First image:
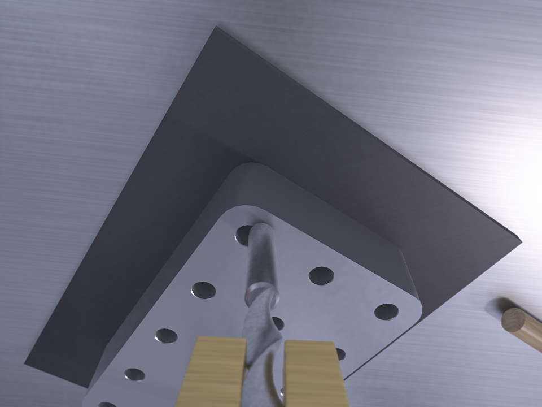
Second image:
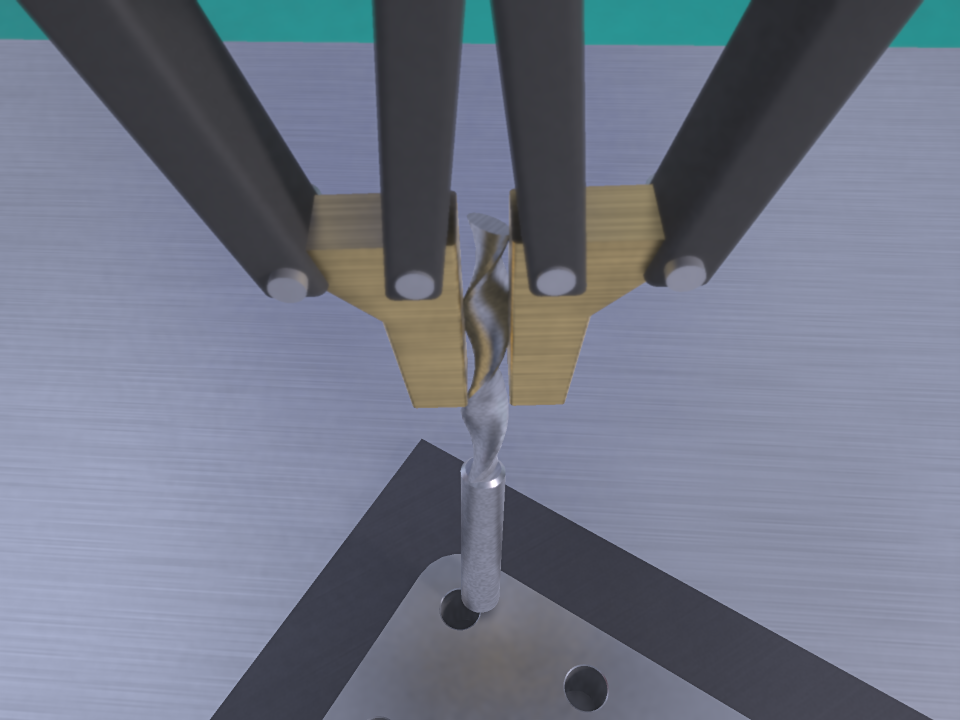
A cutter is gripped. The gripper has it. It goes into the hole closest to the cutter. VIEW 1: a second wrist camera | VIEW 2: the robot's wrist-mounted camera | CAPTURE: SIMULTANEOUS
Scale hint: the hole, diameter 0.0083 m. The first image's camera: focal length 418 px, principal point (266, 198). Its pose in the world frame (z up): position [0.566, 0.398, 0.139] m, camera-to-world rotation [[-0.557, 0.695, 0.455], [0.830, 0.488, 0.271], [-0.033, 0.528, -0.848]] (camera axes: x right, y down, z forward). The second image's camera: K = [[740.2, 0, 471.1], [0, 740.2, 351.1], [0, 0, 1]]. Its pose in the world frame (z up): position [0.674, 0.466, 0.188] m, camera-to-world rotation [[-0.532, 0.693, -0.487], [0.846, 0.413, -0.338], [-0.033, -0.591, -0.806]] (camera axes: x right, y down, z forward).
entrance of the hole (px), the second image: (460, 608)
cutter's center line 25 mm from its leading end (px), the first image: (261, 270)

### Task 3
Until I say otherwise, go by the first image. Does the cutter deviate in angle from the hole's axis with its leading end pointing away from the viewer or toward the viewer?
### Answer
away

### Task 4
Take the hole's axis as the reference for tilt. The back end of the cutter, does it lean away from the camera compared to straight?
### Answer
No

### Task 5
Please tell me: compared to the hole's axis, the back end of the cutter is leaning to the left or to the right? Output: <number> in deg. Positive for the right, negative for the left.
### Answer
1.3
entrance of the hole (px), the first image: (248, 236)
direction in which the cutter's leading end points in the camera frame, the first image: [-0.01, -0.29, 0.96]
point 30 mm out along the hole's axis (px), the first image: (240, 307)
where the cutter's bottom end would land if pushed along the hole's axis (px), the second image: (480, 599)

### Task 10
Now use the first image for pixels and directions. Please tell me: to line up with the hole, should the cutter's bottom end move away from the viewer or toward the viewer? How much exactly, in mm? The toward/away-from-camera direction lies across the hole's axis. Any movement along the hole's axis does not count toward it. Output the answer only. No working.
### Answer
2.2 mm away
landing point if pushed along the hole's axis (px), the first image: (261, 232)
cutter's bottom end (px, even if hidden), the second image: (480, 597)
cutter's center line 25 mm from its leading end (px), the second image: (482, 520)
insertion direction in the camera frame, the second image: [0.03, 0.59, 0.81]
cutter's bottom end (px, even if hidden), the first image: (261, 233)

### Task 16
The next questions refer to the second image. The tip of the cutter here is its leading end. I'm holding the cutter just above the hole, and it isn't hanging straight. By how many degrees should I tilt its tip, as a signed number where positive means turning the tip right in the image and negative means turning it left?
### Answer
3.8°

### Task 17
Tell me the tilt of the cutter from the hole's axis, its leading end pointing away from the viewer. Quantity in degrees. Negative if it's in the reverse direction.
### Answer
-14.8
